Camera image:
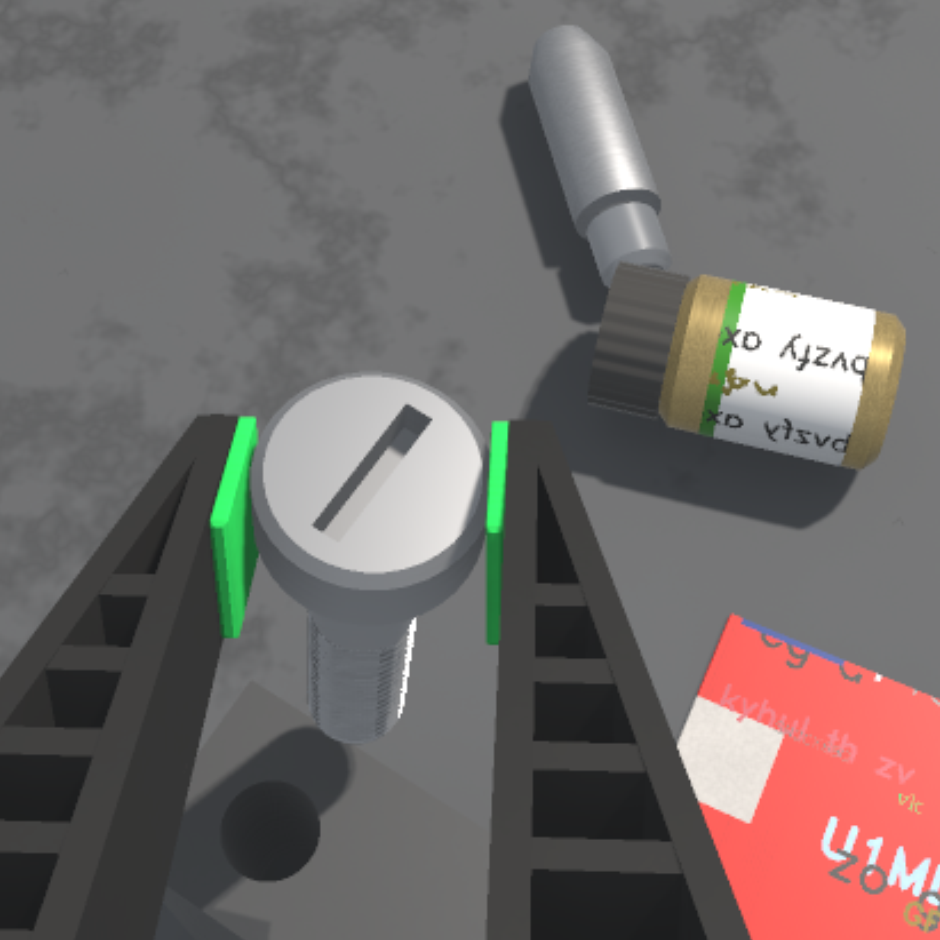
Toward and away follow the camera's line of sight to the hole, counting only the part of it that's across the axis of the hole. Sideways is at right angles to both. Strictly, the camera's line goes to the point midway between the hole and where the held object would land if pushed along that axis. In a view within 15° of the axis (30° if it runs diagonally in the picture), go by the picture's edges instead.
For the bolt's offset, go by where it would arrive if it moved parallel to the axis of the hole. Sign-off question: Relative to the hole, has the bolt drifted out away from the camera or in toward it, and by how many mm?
Out away from the camera, 7.6 mm

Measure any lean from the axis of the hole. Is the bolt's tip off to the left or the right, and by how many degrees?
The left, 7°

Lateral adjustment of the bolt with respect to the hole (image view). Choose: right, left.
Left

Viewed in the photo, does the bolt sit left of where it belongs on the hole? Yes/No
No

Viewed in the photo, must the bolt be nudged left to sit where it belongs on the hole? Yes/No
Yes
